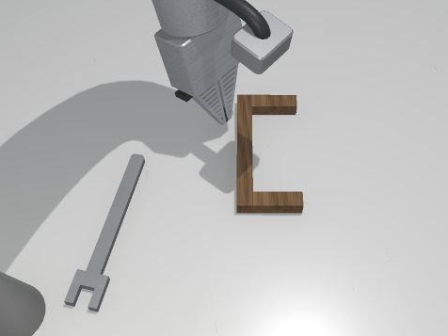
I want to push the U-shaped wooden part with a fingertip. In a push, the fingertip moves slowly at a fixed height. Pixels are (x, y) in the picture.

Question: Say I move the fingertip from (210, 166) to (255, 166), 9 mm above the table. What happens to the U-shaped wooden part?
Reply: It slides, and turns counterclockwise by about 15° (seen from above).
